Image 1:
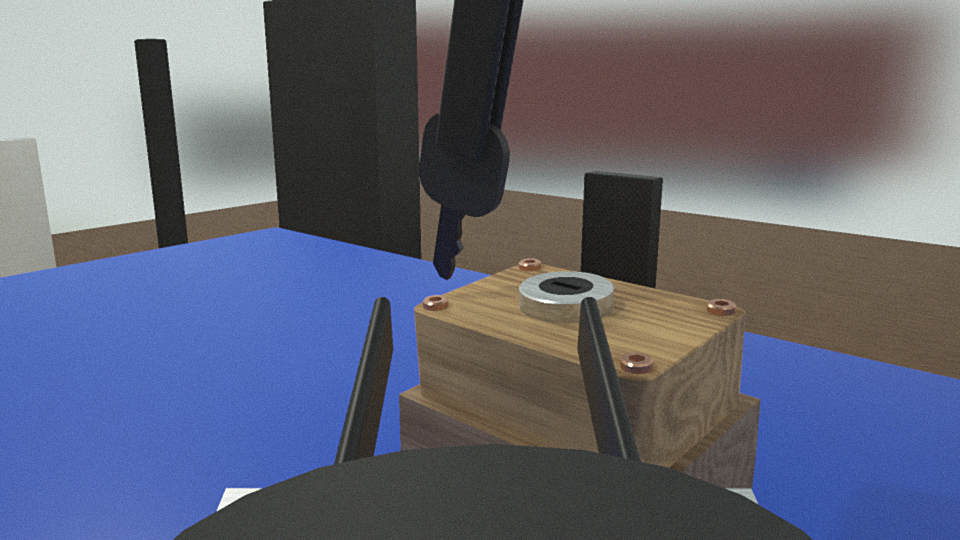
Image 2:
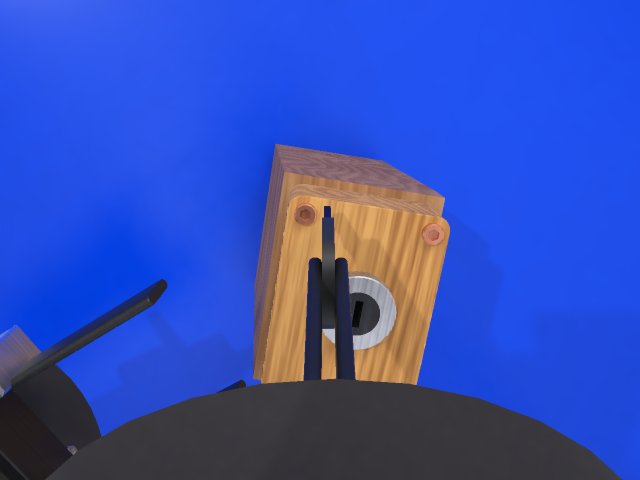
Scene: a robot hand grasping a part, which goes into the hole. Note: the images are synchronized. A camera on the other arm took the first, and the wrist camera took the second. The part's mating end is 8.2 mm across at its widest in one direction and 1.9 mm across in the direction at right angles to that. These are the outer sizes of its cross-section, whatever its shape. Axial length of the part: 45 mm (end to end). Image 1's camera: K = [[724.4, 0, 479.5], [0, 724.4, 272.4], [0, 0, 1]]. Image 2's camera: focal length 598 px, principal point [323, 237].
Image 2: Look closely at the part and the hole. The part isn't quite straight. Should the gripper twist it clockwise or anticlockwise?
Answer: clockwise
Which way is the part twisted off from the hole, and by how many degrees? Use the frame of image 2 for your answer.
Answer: Counterclockwise, 10°
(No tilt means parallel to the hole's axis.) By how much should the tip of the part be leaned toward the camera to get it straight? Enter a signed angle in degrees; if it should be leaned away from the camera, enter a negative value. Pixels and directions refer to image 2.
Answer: -14°
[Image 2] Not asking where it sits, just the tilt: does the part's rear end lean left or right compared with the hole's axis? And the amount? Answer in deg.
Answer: left, 5°
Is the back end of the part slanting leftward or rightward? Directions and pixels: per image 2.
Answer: It slants leftward.
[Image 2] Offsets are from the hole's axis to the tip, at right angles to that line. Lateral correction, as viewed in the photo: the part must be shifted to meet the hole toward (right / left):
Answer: Right
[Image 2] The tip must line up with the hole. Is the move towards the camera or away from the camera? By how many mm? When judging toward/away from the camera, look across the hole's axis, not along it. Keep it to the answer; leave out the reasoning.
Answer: away, 33.1 mm
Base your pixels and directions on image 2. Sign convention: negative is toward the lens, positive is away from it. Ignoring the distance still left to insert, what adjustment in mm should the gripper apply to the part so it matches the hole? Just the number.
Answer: 33.1
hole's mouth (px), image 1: [566, 285]
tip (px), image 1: [445, 277]
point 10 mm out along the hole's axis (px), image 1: [565, 248]
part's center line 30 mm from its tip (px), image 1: [461, 174]
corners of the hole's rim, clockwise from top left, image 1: [549, 283], [555, 281], [582, 287], [576, 290]
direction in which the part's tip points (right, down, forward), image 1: [-0.16, 0.87, 0.47]
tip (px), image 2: [327, 213]
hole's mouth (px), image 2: [357, 314]
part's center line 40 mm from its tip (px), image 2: [328, 288]
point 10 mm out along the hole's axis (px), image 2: [360, 326]
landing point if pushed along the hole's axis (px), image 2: [327, 213]
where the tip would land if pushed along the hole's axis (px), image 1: [445, 279]
